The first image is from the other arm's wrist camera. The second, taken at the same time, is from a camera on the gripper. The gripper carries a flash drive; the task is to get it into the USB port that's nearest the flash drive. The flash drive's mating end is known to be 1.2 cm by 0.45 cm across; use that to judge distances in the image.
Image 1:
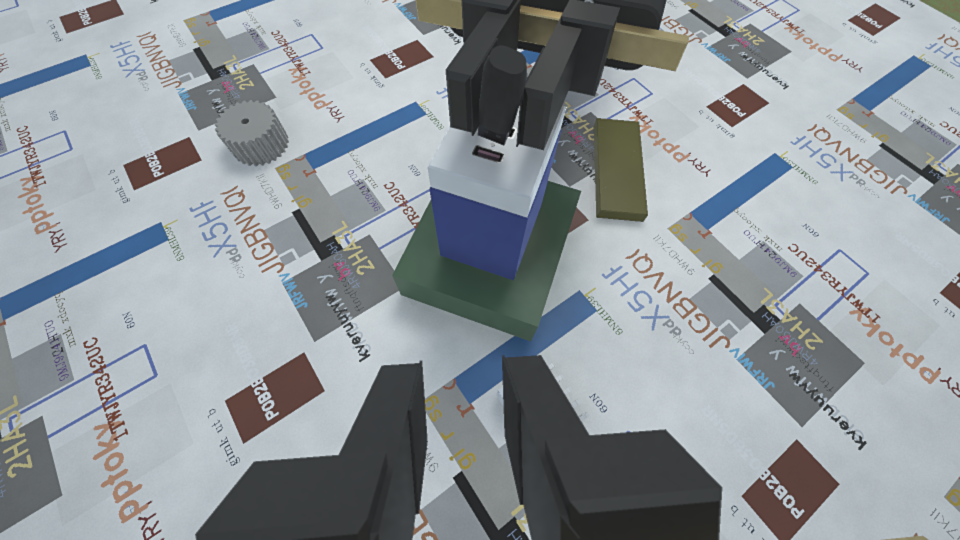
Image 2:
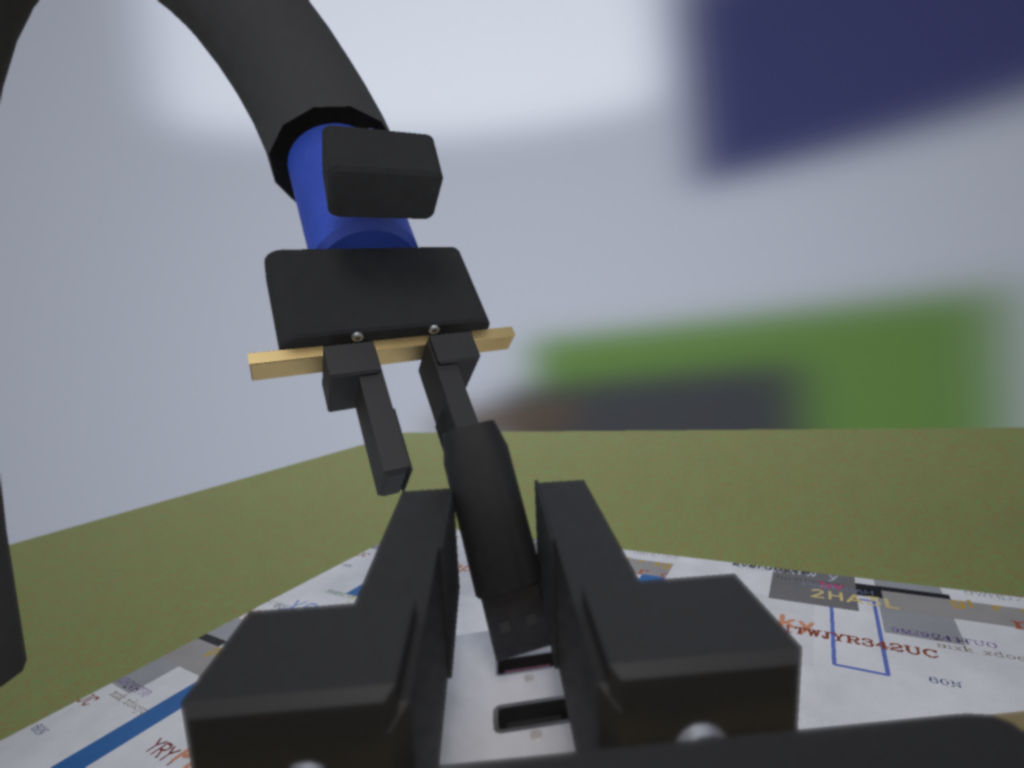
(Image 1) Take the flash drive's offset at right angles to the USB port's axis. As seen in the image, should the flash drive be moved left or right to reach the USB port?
Left
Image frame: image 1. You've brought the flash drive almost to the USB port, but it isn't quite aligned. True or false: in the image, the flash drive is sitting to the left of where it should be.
False
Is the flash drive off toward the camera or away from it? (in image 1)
away
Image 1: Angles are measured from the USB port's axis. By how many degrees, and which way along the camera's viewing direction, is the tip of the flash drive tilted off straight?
16° away from the camera
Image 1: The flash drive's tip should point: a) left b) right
b
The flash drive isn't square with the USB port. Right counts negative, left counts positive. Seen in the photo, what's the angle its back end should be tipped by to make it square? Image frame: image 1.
4°
